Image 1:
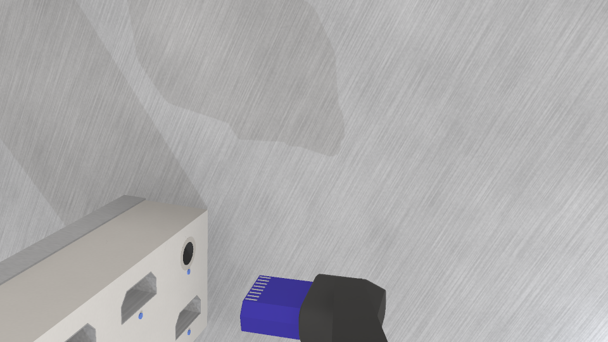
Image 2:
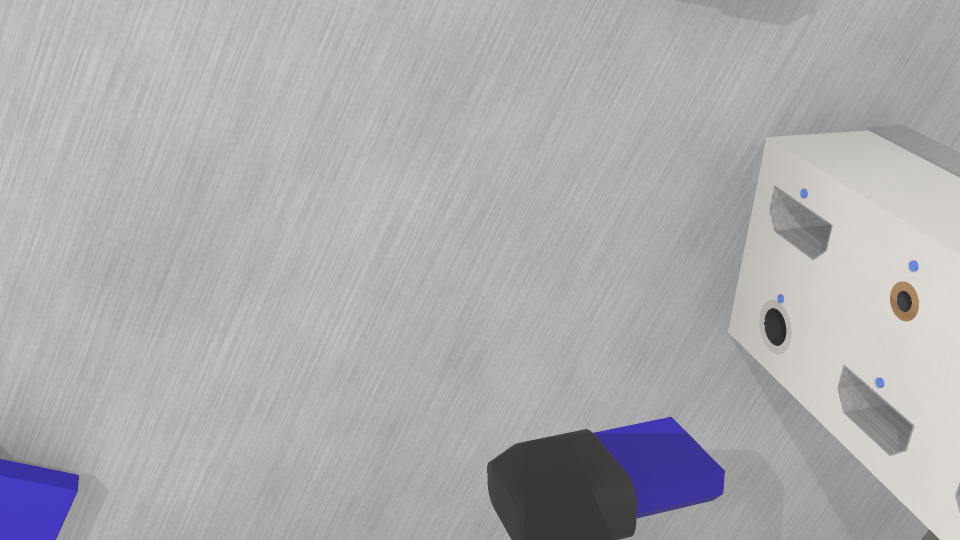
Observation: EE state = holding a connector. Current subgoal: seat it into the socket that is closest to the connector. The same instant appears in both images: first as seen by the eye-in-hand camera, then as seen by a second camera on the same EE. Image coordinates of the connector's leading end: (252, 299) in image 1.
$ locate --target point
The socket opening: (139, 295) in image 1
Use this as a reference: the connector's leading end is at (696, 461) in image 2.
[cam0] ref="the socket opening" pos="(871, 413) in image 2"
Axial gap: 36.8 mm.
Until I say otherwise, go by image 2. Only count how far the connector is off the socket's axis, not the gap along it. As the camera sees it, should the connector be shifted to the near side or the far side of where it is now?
the near side
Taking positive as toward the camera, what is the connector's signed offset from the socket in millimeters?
-4 mm
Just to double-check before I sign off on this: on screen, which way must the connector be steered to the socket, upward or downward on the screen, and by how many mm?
Upward, 3 mm
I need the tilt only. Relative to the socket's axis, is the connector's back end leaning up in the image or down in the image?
Down
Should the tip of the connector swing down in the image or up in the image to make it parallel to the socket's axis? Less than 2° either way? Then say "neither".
Down
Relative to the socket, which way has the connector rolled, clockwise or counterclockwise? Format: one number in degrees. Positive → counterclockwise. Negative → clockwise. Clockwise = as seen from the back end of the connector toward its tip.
+7
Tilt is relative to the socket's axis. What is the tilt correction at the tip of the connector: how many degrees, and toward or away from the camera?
2° away from the camera
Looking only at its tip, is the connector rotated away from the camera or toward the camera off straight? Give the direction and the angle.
Toward the camera, 2°
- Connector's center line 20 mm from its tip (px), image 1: (317, 308)
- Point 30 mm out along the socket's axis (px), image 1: (229, 312)
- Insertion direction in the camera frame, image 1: [-0.96, -0.12, 0.25]
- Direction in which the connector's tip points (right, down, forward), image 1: [-0.96, -0.07, 0.27]
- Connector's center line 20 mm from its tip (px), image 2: (598, 482)
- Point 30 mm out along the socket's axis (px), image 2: (736, 436)
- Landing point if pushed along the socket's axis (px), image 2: (862, 432)
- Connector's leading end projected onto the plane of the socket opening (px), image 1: (140, 278)
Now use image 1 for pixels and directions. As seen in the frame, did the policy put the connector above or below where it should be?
Above
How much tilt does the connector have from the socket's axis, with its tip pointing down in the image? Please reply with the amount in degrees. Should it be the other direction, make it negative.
+3
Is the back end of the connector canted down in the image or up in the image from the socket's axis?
Up
